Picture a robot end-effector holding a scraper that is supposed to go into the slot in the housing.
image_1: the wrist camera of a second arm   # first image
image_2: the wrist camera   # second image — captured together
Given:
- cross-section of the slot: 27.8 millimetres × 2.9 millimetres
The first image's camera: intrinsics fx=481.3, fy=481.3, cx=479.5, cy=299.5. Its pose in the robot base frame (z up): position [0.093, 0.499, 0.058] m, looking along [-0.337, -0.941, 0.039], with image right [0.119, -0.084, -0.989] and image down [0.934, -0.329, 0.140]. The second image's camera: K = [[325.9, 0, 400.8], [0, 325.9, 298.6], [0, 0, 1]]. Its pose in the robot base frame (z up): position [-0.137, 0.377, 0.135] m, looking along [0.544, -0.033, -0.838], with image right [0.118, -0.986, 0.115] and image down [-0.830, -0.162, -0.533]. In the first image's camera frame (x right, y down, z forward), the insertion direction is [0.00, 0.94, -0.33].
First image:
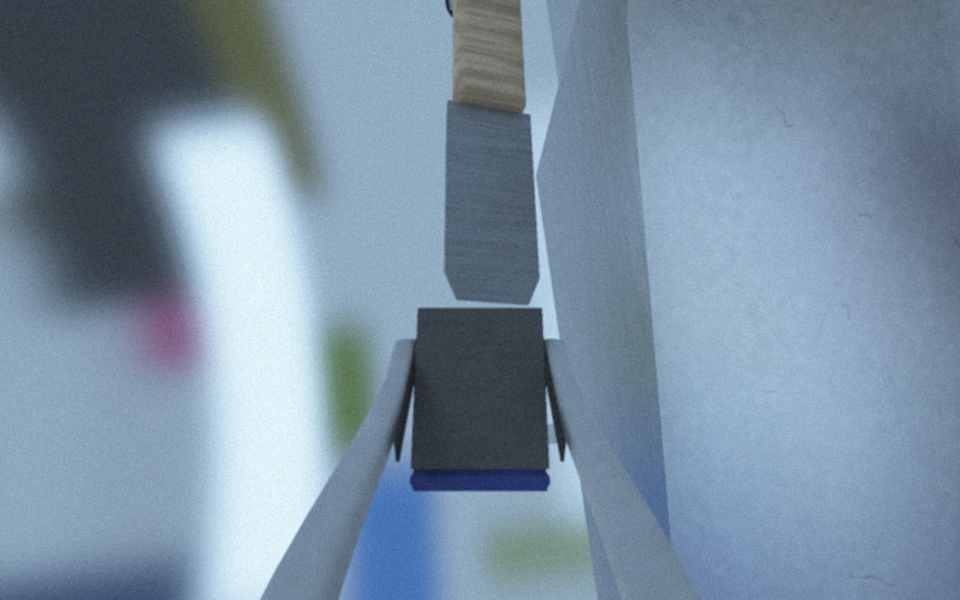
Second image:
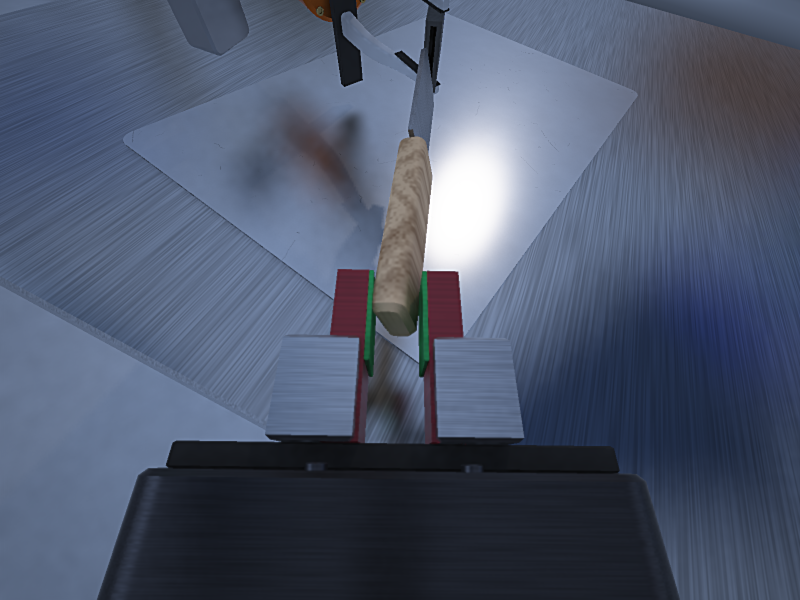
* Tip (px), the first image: (493, 302)
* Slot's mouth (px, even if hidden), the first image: (479, 311)
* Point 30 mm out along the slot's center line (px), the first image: (479, 212)
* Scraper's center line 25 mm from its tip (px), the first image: (491, 220)
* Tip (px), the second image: (429, 70)
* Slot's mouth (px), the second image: (430, 59)
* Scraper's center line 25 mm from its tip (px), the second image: (425, 100)
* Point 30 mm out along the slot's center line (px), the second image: (424, 96)
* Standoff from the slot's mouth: 3 mm
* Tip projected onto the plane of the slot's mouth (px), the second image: (429, 67)
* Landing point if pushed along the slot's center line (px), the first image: (493, 311)

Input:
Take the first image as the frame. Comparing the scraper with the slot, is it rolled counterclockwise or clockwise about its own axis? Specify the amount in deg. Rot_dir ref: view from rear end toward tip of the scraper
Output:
Counterclockwise, 14 degrees

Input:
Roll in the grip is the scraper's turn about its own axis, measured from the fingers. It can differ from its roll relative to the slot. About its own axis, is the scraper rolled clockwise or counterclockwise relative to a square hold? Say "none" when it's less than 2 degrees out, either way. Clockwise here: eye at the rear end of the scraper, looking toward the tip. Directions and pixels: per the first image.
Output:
Counterclockwise

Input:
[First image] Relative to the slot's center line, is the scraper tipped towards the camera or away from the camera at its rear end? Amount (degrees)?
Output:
Away, 1 degree

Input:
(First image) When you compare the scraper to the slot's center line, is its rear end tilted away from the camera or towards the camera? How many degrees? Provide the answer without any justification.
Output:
Away, 1 degree

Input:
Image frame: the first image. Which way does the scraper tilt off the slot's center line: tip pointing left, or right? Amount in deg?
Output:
Right, 1 degree

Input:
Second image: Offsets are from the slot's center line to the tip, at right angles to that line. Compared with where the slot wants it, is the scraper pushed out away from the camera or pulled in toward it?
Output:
Pushed out

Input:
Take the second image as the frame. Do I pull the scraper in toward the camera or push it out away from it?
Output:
Pull it in toward the camera, 4 mm.
